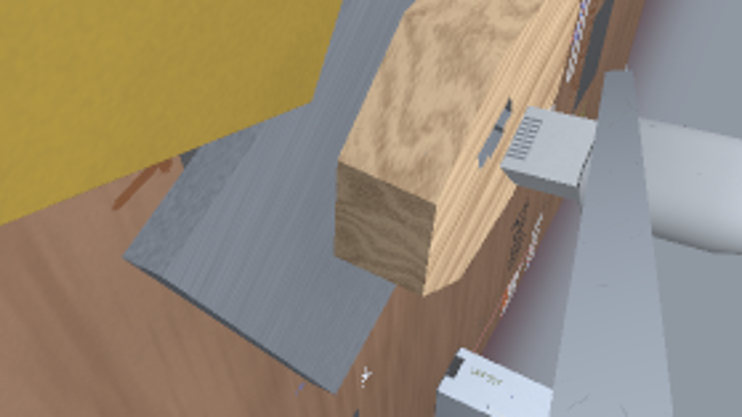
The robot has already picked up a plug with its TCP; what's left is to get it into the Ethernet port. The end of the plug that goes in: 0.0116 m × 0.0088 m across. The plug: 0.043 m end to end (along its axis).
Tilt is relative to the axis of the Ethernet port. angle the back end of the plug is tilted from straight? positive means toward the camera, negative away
+19°

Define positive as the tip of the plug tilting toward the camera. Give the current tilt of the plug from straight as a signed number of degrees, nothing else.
-19

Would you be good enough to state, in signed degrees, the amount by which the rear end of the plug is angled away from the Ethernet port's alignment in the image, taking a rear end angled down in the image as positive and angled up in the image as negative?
-9°

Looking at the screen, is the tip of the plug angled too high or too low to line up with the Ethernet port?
Too low

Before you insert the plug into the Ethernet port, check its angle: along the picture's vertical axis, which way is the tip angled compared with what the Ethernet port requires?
Down
